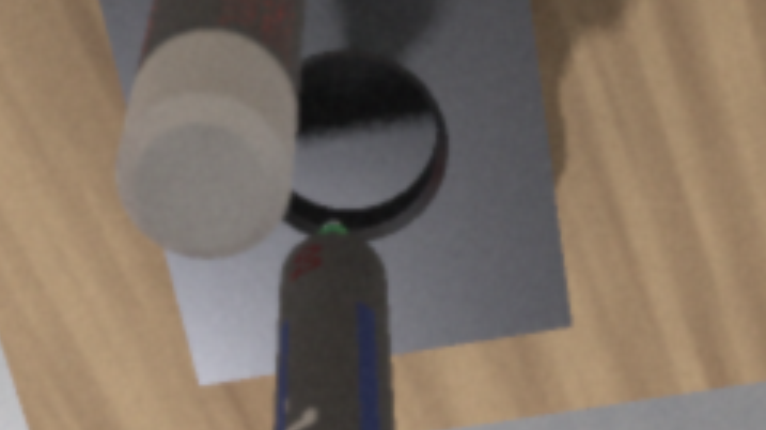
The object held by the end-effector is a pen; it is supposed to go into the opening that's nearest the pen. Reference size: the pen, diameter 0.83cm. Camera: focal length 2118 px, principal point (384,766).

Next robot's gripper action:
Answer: Tilt the pen's tail end 4 deg further from the camera, pivoting on its leading end. Shift the pen 3.4 mm nearer to the camera. Then guide it straight in.
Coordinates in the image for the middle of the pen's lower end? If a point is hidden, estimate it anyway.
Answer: (333,225)
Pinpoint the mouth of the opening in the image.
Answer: (347,149)
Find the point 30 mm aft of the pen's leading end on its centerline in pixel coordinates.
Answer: (334,386)
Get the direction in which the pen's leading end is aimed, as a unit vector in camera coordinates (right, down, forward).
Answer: [-0.02, -0.59, 0.81]
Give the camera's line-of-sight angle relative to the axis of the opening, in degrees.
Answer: 24 deg
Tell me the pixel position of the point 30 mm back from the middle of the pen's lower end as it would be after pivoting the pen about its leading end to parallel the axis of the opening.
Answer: (325,412)
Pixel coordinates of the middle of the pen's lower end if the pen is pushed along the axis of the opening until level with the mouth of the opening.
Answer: (334,187)
